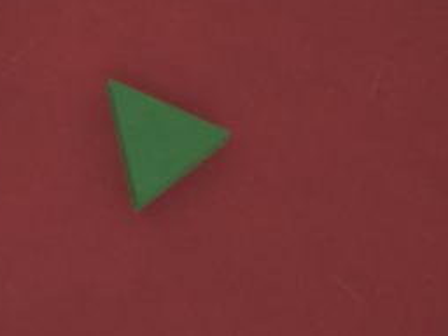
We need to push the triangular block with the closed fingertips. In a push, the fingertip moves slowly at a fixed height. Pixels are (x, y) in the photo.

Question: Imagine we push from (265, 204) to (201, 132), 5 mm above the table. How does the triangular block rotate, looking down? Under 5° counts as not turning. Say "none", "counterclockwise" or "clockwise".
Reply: counterclockwise
